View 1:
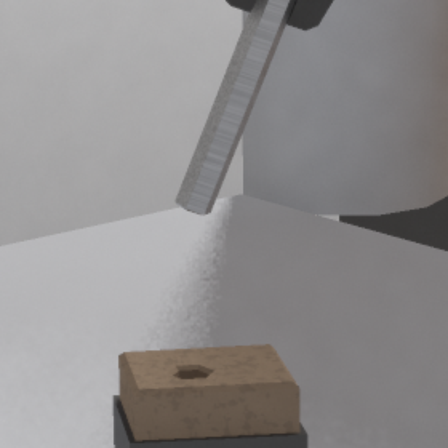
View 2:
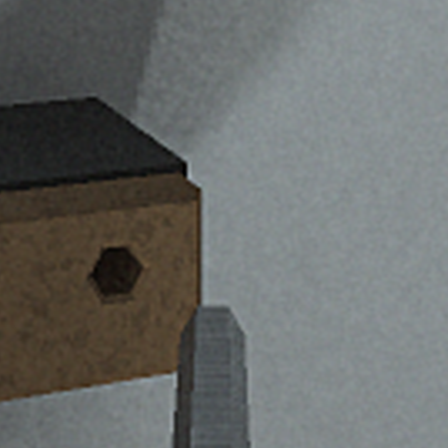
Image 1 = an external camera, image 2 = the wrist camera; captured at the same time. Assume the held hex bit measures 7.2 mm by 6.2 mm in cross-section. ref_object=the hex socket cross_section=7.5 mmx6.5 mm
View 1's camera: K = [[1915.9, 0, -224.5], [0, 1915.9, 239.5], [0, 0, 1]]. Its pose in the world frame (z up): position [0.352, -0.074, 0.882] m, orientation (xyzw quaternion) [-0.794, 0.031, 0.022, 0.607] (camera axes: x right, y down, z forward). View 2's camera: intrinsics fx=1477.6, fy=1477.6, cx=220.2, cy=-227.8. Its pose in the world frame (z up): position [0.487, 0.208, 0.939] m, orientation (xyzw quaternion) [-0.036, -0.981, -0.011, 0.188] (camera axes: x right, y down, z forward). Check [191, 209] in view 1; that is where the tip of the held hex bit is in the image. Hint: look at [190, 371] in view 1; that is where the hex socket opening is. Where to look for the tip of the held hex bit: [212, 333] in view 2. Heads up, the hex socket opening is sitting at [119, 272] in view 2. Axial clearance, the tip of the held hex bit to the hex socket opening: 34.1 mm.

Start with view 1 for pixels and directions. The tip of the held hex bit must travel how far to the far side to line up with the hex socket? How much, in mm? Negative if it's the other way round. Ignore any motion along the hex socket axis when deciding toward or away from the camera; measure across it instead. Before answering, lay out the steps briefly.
View 1: leading end at [191, 209], hex socket at [190, 371]
View 2: leading end at [212, 333], hex socket at [119, 272]
Let g be the gap along the axis, d the offset away from view 1's camera, and s the offset to the right in view 1
s ≈ 0.7 mm
In view 1 it looks 30.7 mm out along the axis: 0.94 g + 0.34 d = 30.7
In view 2 it looks 2.8 mm across the axis (right is positive): -0.77 d - 0.64 s = 2.8
Solving: g = 34.2 mm, d = -4.2 mm
=> 4.2
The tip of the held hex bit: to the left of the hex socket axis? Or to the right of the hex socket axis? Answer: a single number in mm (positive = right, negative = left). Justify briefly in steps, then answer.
Leading end at [191, 209], hex socket at [190, 371]
Gap along the axis ≈ 34.1 mm
Pushed straight in, it lands at [194, 379]
Its miss has a component of 3.9 px right
Scale that way ≈ 5.24 px/mm
Offset = 3.9 / 5.24 = 0.7 mm
=> 0.7
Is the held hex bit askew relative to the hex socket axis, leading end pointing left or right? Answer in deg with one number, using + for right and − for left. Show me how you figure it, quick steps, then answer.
Leading end at [191, 209]
30 mm back along its center line: [250, 60]
If it were straight, that would be at [189, 52]
The difference has a component of 61.3 px right
At about 5.55 px/mm, that's 61.3 / 5.55 = 11.0 mm
Its back end leans asin(11.0 / 30) = 22° that way, so its leading end points left
=> -22
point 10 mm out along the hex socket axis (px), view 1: [189, 323]
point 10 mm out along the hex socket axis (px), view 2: [143, 298]
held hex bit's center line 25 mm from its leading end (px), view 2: [211, 431]
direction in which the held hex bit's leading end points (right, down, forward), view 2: [0.00, 0.01, 1.00]
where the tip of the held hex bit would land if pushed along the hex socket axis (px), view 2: [118, 240]
